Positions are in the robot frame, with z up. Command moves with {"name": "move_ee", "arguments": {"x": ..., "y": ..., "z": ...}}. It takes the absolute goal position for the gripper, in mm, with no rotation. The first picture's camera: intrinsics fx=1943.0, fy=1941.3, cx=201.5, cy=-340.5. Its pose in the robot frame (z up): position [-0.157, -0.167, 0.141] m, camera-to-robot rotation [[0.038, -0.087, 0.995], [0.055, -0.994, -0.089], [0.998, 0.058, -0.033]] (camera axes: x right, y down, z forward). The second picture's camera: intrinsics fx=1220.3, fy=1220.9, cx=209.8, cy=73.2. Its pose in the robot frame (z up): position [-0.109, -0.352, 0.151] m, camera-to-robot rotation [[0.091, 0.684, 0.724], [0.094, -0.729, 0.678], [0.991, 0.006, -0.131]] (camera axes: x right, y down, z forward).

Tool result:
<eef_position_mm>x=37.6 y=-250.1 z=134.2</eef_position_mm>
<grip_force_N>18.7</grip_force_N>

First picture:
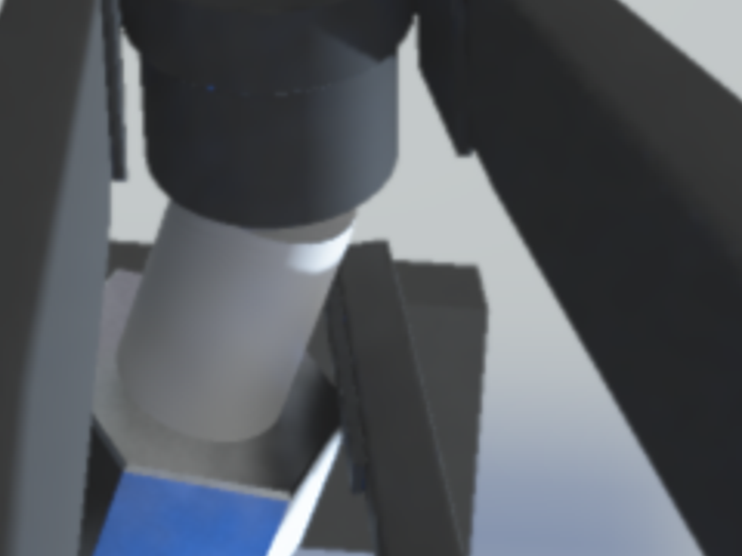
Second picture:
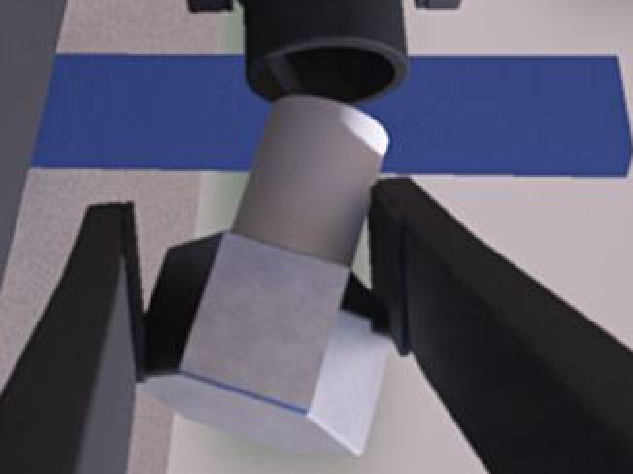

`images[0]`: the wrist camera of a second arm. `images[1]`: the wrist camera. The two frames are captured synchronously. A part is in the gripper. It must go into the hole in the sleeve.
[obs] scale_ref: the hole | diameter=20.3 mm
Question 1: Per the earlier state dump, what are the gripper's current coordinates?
x=37.6 y=-250.1 z=134.2
